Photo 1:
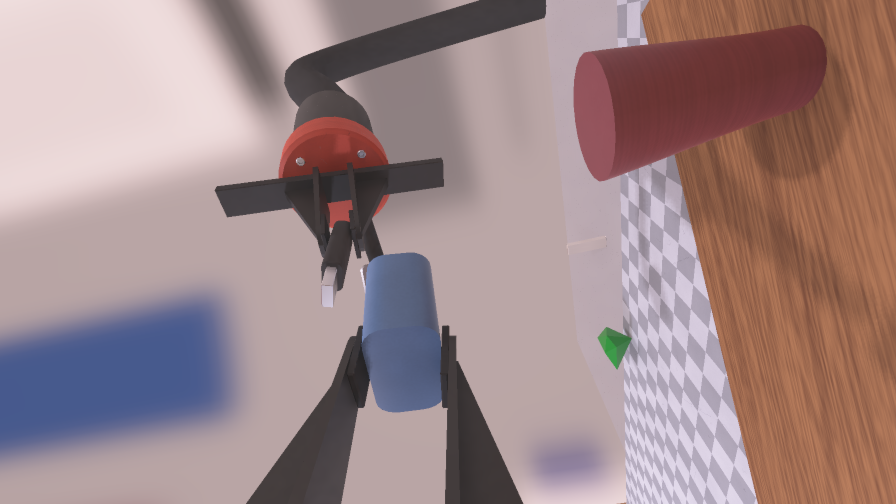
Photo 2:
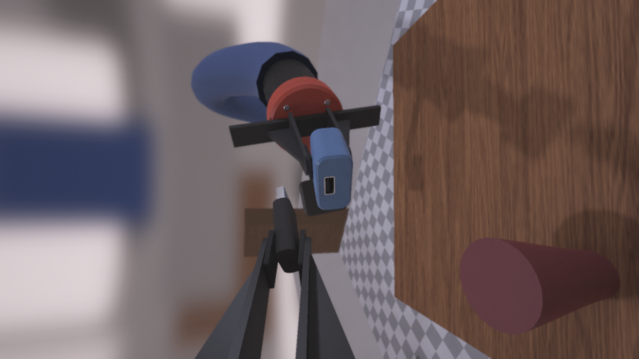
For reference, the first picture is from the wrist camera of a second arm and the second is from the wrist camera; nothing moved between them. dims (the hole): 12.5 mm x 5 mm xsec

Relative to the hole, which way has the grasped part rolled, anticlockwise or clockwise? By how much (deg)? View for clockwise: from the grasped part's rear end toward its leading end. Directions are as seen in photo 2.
anticlockwise, 11°
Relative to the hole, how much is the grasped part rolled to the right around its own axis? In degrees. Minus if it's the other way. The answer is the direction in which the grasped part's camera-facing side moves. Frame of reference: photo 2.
-11
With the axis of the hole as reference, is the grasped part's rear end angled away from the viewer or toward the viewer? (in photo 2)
toward
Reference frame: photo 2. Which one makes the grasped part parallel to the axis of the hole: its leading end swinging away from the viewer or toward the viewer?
toward
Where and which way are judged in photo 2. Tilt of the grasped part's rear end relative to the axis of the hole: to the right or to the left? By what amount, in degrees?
right, 3°
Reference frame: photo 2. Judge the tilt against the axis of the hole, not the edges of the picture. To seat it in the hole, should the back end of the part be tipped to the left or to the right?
left
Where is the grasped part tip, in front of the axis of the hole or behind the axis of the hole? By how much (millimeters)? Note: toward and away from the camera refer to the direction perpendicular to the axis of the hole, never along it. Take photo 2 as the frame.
in front, 7.5 mm
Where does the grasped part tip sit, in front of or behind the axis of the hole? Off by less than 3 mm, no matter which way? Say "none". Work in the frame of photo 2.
in front
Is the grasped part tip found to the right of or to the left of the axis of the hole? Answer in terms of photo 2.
left
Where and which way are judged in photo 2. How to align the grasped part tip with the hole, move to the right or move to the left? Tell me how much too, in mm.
right, 27.3 mm
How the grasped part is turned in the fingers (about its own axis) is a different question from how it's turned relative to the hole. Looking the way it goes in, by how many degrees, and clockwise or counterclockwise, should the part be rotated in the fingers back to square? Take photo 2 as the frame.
It should be rotated 12° clockwise back to square.
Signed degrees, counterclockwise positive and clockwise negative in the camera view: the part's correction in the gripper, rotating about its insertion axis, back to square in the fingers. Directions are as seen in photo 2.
-12°
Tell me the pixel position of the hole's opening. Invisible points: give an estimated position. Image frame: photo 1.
(394, 298)
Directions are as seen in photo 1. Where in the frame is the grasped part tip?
(327, 296)
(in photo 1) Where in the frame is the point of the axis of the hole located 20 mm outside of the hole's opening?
(394, 264)
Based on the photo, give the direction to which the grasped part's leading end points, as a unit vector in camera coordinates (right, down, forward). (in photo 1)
[0.08, 0.61, -0.79]
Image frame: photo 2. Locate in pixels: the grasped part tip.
(283, 194)
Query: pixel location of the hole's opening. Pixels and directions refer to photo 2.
(329, 185)
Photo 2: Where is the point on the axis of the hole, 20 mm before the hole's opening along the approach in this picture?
(334, 208)
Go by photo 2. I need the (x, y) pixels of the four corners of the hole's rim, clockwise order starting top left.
(325, 178), (333, 177), (333, 193), (325, 193)
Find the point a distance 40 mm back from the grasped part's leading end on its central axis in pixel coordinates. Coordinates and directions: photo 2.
(288, 251)
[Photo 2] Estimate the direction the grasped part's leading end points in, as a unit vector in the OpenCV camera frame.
[-0.17, -0.61, 0.78]
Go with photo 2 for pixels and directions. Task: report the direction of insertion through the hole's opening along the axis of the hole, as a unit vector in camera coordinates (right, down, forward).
[-0.12, -0.64, 0.76]
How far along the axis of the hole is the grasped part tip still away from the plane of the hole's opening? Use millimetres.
11.1 mm
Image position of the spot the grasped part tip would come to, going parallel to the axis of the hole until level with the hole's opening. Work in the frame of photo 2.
(282, 182)
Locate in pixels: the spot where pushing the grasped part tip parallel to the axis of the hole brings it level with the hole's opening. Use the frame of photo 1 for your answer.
(323, 317)
